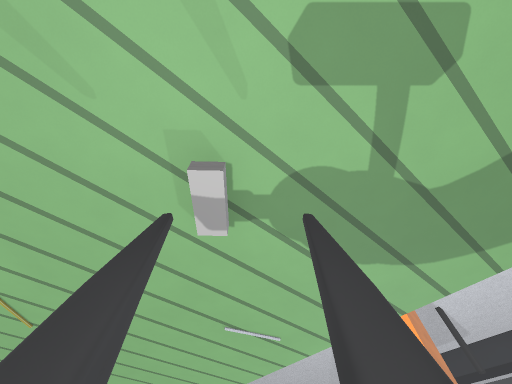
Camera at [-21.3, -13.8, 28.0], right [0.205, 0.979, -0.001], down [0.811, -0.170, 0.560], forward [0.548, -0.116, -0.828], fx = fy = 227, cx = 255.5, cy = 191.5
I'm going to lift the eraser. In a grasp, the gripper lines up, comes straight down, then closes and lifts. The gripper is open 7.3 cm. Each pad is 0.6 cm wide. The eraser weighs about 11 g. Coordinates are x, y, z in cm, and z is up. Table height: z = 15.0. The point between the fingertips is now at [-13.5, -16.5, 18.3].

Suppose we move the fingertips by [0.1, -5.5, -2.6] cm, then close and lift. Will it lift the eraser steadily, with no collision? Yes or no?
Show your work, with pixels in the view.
Open fingertips: [109, 205] and [215, 205]
Their height above the table: 0.6 cm
Way in: a finger hits the eraser at [216, 212].
Answer: No
